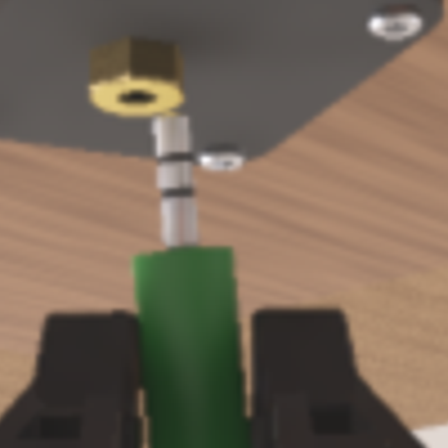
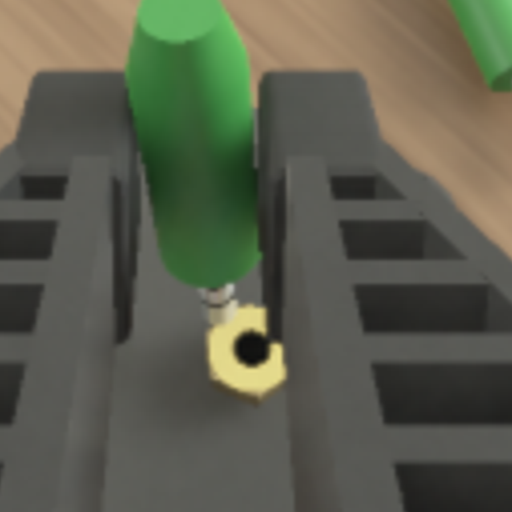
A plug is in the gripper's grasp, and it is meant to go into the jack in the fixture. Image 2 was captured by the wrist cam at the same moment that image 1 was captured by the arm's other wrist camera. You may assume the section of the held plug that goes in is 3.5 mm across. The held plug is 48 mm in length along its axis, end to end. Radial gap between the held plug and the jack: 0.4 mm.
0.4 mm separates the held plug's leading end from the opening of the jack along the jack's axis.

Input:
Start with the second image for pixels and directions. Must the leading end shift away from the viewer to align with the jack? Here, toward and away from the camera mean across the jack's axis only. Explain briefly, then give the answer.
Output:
The second image: leading end at [219, 314], jack at [251, 348]
The first image: leading end at [170, 114], jack at [137, 97]
Let g be the gap along the axis, d the offset away from the second image's camera, and s the offset to the right in the second image
s ≈ -3.7 mm
In the second image it looks 3.1 mm out along the axis: 0.27 g + 0.96 d + 0.04 s = 3.1
In the first image it looks 1.7 mm out along the axis: 0.93 g + 0.37 d - 0.02 s = 1.7
Solving: g = 0.5 mm, d = 3.3 mm
Answer: No
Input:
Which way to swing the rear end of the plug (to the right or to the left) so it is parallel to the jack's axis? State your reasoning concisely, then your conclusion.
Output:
Leading end at [219, 314]
30 mm back along its center line: [197, 147]
If it were straight, that would be at [224, 213]
The difference has a component of 33.7 px to the left
At about 11.26 px/mm, that's 33.7 / 11.26 = 3.0 mm
Its rear end leans asin(3.0 / 30) = 6° that way, so its leading end points to the right
Answer: Right
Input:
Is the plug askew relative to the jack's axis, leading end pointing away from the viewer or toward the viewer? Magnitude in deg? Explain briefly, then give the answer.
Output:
If it were straight, the plug would be seen about 17° from end-on
It's seen about 30° from end-on
Its rear end leans 30 - 17 = 13° away from the viewer, so its leading end points toward the viewer
Answer: 13° toward
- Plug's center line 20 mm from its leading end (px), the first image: [188, 312]
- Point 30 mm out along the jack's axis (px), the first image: [135, 400]
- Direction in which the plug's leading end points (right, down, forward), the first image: [-0.10, -0.95, 0.28]
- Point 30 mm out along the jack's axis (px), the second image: [263, 254]
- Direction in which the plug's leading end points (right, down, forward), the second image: [0.08, 0.63, 0.78]
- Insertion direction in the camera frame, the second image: [0.00, 0.44, 0.90]
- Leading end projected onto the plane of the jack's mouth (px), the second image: [219, 315]
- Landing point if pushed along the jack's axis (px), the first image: [170, 110]
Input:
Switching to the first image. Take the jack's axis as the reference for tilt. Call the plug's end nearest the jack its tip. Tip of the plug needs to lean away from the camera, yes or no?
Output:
Yes
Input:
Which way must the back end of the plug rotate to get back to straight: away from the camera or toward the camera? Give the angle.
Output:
Toward the camera, 13°
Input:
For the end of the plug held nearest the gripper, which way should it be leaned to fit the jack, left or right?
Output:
left
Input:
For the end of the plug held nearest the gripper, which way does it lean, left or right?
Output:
right
